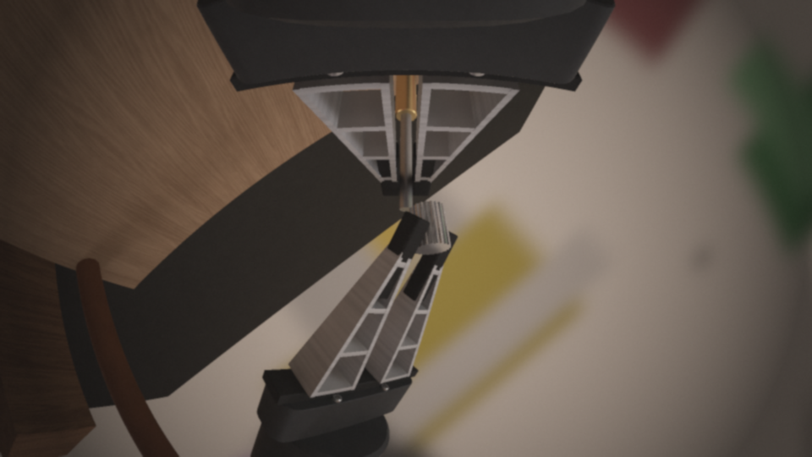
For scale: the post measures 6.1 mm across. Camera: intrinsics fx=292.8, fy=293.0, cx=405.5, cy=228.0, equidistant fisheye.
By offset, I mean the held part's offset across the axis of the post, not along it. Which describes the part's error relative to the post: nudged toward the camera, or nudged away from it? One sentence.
It's nudged toward the camera.
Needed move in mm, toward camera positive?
-5.1 mm
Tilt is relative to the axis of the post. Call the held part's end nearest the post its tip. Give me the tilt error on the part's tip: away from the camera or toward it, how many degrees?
Away from the camera, 4°
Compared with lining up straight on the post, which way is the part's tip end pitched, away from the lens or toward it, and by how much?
Away from the lens, 4°
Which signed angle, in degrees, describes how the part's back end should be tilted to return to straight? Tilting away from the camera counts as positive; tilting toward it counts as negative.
+4°
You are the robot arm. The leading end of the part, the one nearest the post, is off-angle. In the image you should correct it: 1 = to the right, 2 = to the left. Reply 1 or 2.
1
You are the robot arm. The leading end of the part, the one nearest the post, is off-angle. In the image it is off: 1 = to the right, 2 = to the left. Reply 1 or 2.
2
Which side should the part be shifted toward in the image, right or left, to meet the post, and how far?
Left, 9.7 mm
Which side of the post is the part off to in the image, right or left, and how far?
Right, 9.7 mm
